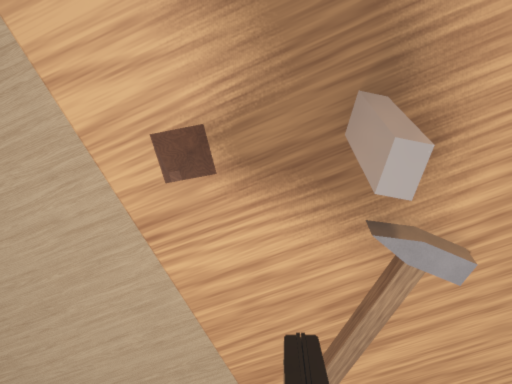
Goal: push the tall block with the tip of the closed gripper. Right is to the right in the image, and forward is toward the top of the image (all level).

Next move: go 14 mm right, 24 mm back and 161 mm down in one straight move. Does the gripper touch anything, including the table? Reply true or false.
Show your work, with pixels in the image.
Path of the gripper's tip: (299, 343) to (298, 167)
Height above the table: 206 mm to 45 mm
Nothing is in the way.
Answer: false
